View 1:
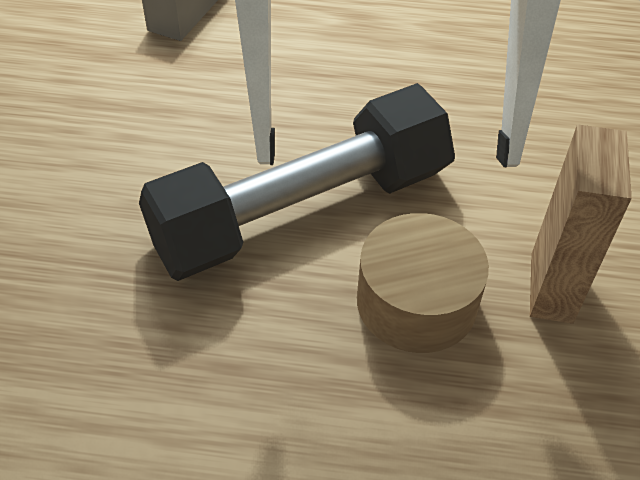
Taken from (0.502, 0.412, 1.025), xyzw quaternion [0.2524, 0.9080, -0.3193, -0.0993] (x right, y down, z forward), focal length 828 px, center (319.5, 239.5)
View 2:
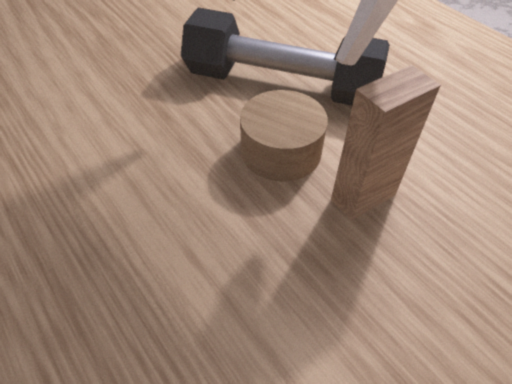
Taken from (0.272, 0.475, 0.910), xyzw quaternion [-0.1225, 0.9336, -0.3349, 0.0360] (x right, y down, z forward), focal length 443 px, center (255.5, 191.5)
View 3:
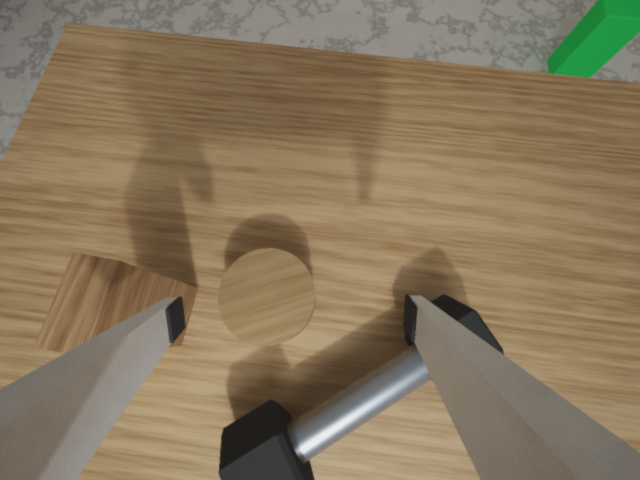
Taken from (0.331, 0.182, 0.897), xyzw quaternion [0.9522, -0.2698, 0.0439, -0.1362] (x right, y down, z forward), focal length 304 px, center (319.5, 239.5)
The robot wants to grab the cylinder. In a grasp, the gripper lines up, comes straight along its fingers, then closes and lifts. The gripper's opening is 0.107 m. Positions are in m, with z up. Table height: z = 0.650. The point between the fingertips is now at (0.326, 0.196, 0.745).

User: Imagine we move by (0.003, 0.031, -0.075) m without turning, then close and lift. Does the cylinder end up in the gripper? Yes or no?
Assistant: Yes
